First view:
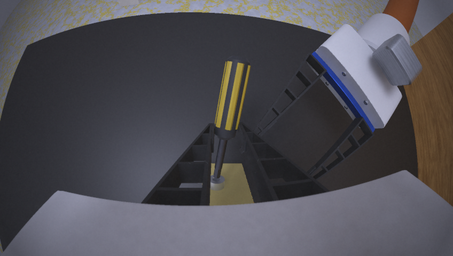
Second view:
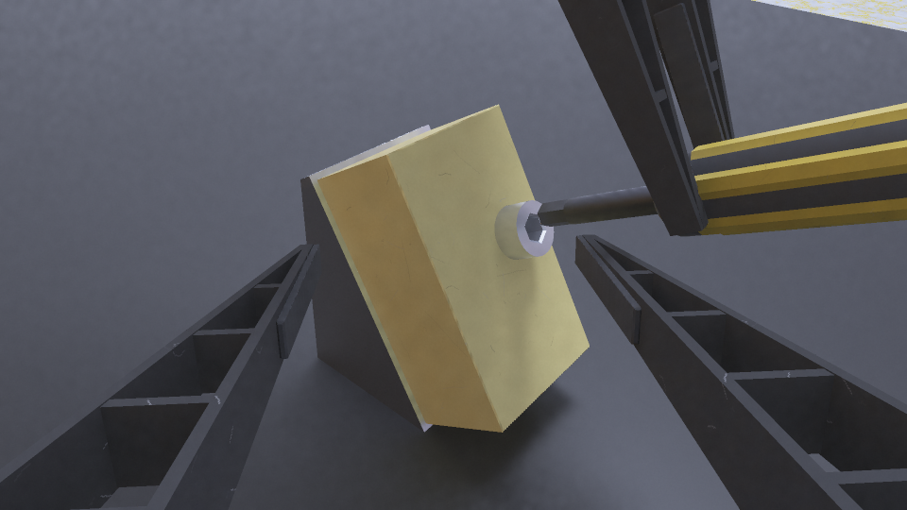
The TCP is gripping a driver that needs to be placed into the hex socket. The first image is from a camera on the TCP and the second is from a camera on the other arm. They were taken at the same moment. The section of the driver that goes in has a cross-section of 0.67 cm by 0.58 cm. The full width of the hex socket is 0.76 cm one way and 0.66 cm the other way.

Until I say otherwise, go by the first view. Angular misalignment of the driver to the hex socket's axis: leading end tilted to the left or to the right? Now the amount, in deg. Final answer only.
7° left
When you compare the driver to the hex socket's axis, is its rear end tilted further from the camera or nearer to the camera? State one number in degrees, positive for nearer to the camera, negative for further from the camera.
-1
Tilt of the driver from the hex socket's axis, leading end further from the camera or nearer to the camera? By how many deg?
1° nearer
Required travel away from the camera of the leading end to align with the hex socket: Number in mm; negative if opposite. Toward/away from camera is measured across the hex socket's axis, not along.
3.0
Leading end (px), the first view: (216, 176)
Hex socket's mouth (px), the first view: (216, 179)
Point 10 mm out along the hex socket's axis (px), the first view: (216, 170)
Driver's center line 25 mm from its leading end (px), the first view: (221, 152)
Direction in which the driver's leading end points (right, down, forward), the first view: [-0.18, 0.94, 0.29]
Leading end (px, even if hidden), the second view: (545, 215)
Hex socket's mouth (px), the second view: (535, 228)
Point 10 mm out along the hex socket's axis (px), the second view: (565, 223)
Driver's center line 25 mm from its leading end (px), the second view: (619, 204)
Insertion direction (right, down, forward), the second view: [-0.67, 0.10, 0.73]
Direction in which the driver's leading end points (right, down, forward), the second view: [-0.58, 0.05, 0.81]
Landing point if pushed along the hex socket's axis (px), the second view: (532, 217)
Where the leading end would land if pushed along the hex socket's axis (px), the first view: (216, 180)
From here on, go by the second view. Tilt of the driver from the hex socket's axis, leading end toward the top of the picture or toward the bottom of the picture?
Up
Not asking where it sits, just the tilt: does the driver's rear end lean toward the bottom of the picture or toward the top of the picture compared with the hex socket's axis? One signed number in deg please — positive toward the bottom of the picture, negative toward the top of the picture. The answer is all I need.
2
